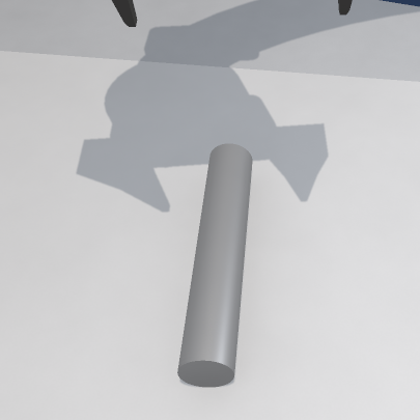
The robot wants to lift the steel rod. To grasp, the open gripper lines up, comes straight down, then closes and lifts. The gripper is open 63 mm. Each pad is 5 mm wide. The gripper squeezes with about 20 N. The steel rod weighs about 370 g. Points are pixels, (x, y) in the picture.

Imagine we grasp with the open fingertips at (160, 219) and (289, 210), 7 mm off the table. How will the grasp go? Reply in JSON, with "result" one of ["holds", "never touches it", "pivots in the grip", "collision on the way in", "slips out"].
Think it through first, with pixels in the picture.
Way in: clear.
The fingers overlap it by 15 mm from their tips.
Width at the pads: 21 mm
Once gripped, the pads press on it head-on.
Weight: about 370 g
Center of mass: (220, 252), 27 mm horizontally from the middle of where it's gripped
The pads can hold that.
Answer: {"result": "holds"}
